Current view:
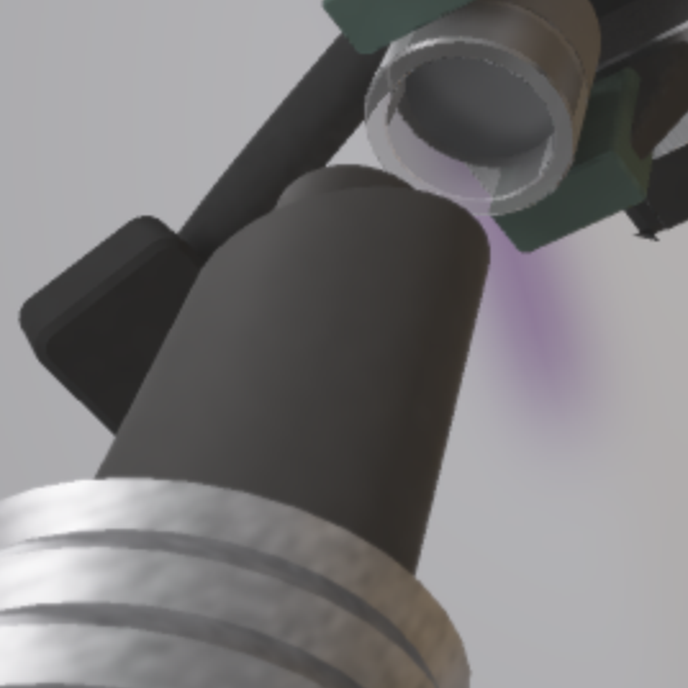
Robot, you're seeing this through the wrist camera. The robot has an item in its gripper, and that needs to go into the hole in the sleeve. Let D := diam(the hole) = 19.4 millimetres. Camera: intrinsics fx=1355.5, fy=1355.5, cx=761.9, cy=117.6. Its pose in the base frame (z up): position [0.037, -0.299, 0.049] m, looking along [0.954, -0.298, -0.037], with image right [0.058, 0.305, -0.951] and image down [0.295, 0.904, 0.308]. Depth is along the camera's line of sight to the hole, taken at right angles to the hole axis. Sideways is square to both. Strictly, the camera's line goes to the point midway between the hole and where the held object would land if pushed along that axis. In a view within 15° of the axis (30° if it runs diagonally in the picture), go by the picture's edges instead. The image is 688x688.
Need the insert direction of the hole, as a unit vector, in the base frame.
[0.65, -0.73, -0.21]

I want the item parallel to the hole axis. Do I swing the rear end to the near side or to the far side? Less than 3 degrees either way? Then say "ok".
ok

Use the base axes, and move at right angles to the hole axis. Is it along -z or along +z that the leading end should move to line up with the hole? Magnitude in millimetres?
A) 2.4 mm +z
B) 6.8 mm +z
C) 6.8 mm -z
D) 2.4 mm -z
C

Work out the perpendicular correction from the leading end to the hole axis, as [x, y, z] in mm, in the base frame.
[0.8, 2.7, -6.8]

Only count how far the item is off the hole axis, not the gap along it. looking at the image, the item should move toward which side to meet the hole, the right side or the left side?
the right side

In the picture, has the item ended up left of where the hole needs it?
Yes
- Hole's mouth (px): [470, 131]
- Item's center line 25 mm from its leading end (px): [294, 402]
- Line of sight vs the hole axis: 35 degrees

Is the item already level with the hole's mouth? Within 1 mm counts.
No
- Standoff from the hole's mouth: 19.6 mm
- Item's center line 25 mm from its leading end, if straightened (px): [282, 398]
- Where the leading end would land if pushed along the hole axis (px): [406, 126]
